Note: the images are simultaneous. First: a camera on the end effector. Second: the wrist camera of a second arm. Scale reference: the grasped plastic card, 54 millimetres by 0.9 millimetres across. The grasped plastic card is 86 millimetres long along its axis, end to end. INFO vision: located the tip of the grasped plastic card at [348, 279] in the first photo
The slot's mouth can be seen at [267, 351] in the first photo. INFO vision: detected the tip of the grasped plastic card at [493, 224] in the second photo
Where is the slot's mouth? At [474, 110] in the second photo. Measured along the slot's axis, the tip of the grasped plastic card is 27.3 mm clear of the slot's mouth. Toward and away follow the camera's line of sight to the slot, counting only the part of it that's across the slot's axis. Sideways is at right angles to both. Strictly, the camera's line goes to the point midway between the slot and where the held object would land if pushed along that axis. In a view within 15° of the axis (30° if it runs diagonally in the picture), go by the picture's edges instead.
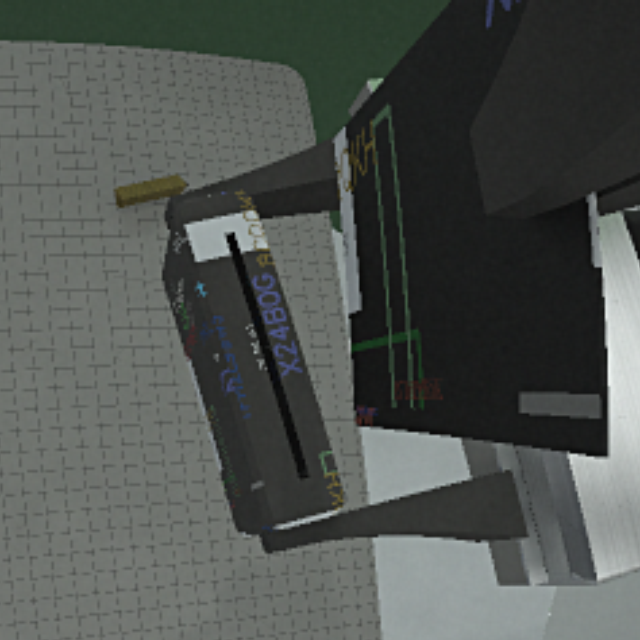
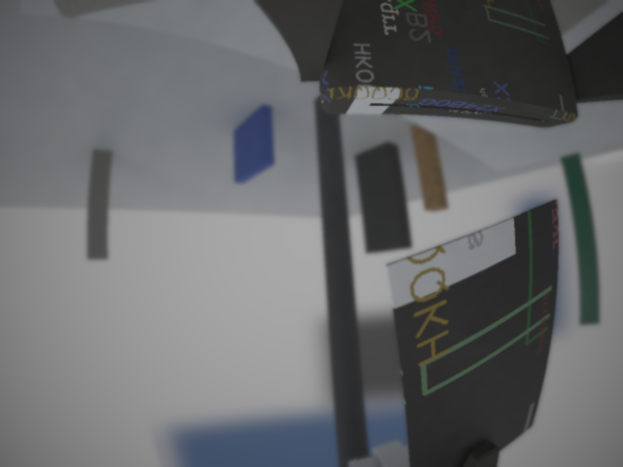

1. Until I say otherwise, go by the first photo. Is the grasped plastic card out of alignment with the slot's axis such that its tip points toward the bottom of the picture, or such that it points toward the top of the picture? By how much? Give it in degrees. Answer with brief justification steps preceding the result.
Tip at [348, 279]
50 mm back along its center line: [447, 227]
If it were straight, that would be at [450, 159]
The difference has a component of 66.4 px toward the bottom of the picture
At about 6.9 px/mm, that's 66.4 / 6.9 = 9.6 mm
Its rear end leans asin(9.6 / 50) = 11° that way, so its tip points toward the top of the picture
Answer: up, 11°

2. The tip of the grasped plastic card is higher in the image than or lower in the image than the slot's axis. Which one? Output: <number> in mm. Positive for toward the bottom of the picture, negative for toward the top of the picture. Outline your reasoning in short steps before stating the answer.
Tip at [348, 279], slot at [267, 351]
Gap along the axis ≈ 27.3 mm
Pushed straight in, it lands at [313, 320]
Its miss has a component of 33.4 px toward the top of the picture
Scale that way ≈ 4.52 px/mm
Offset = 33.4 / 4.52 = 7.4 mm
Answer: -7.4

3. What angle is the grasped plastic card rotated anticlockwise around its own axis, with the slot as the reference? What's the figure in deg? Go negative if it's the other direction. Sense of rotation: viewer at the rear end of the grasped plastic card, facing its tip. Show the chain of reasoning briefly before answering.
Across its tip, its midline runs from [336, 146] to [356, 418]
Matched to the slot, that would run from [310, 148] to [382, 414]
So it's rolled about 11° clockwise
Answer: -11

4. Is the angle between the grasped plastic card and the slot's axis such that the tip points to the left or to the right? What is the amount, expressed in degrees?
right, 1°

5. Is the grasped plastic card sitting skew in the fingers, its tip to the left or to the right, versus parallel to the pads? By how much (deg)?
right, 2°

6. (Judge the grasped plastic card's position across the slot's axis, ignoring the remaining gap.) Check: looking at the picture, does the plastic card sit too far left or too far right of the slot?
Too far right
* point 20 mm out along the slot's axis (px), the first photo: [286, 325]
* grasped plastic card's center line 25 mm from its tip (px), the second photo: [496, 325]
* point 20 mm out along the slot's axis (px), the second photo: [480, 189]
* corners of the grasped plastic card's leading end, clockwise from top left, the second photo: [391, 261], [552, 199], [555, 199], [394, 262]
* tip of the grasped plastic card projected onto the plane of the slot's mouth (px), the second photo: [485, 96]
